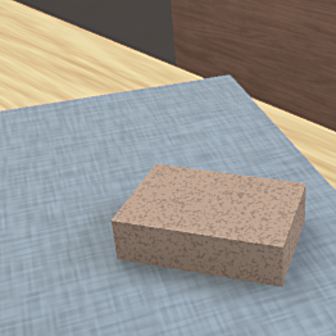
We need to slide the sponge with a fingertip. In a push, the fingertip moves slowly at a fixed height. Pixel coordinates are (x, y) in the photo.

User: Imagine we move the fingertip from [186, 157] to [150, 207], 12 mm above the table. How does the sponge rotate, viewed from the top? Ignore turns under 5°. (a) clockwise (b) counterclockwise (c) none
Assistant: b
